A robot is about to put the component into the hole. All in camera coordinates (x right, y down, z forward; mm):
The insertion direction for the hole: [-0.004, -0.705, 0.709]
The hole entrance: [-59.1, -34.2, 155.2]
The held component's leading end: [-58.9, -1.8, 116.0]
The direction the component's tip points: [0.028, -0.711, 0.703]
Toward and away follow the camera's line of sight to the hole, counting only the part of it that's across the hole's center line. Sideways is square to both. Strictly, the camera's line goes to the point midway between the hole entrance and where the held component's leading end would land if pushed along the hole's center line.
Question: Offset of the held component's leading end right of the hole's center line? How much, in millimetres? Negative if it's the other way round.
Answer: -3
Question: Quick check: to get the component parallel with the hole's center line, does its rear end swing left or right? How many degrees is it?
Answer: 1° right
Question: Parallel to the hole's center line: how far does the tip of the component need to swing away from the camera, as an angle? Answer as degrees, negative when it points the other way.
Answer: 1
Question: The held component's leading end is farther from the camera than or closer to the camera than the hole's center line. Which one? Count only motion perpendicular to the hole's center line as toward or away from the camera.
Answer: Closer
